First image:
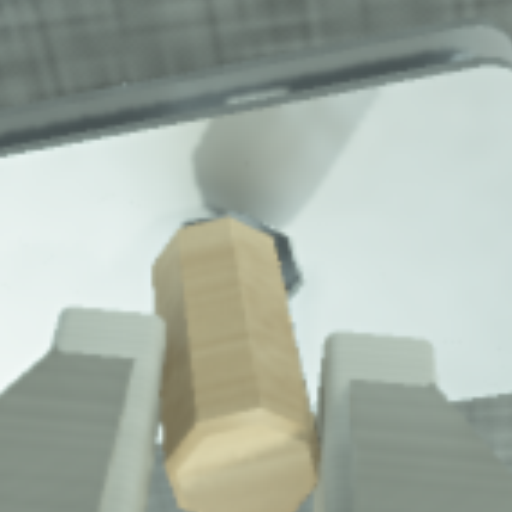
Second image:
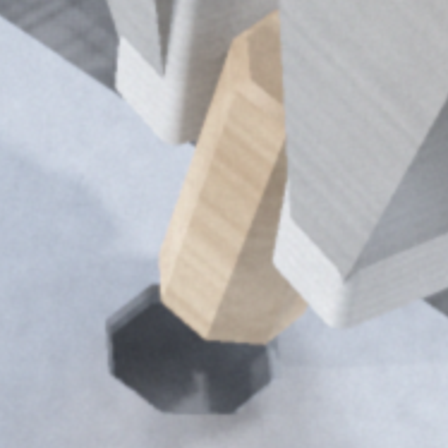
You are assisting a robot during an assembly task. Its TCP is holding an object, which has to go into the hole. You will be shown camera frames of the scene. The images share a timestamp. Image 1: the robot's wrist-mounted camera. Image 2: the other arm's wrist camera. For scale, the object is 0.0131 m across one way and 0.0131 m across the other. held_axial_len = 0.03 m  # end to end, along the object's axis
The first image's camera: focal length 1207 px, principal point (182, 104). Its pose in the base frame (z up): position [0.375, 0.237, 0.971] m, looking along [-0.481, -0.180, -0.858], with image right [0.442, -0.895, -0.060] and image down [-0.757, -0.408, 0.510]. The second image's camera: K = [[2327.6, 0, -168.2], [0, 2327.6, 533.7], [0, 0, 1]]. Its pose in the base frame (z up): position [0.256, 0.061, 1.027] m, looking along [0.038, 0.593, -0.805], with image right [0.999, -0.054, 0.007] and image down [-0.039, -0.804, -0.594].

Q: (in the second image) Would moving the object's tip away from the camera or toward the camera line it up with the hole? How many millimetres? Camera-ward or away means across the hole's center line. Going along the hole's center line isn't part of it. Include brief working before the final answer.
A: The second image: tip at (229, 289), hole at (192, 348)
The first image: tip at (216, 266), hole at (229, 272)
Let g be the gap along the axis, d the offset away from the second image's camera, and s the offset to the right in the second image
s ≈ 2.2 mm
In the second image it looks 5.8 mm out along the axis: 0.67 g + 0.74 d - 0.01 s = 5.8
In the first image it looks -0.5 mm out along the axis: 0.63 g - 0.53 d - 0.57 s = -0.5
Solving: g = 4.4 mm, d = 3.9 mm
Answer: Toward, 3.9 mm
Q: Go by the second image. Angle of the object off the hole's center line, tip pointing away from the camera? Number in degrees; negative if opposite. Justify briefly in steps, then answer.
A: If it were straight, the object would be seen about 43° from end-on
It's seen about 40° from end-on
Its tail end leans 43 - 40 = 3° toward the camera, so its tip points away from the camera
Answer: 3
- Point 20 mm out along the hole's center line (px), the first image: (223, 400)
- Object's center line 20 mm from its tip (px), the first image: (235, 396)
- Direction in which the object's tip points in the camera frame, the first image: [-0.06, -0.48, 0.87]
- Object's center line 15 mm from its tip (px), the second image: (270, 184)
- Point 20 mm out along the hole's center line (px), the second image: (223, 193)
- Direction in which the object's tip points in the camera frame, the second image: [-0.09, 0.52, 0.85]
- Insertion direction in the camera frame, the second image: [-0.01, 0.59, 0.80]
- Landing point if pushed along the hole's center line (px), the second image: (222, 321)
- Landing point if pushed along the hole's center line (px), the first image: (217, 241)
